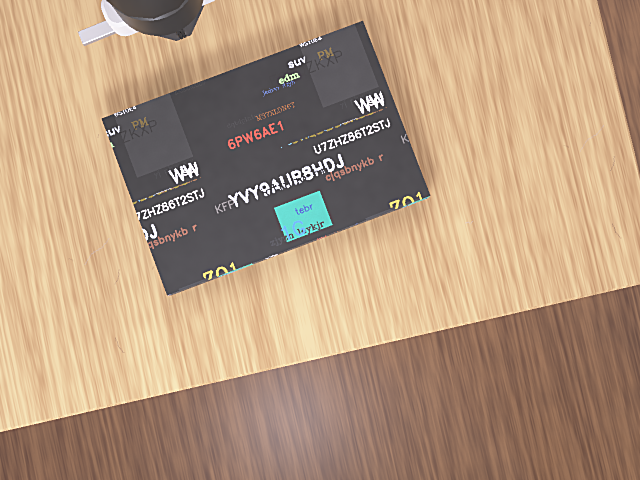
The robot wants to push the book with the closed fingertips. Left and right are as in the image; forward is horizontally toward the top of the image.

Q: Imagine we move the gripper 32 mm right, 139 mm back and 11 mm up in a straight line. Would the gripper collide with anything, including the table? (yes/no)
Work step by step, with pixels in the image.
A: Path of the gripper's tip: [182, 34] to [222, 213]
Height above the table: 12 mm to 22 mm
After 39 mm, a finger hits the book at [183, 87].
Answer: yes
